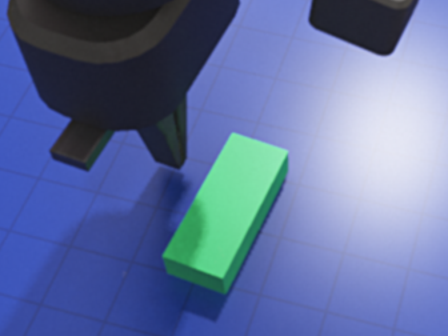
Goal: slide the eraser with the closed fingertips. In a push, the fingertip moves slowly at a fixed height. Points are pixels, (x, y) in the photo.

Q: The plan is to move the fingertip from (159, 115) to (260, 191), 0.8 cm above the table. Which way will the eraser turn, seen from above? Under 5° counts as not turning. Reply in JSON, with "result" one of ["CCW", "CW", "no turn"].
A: {"result": "CW"}
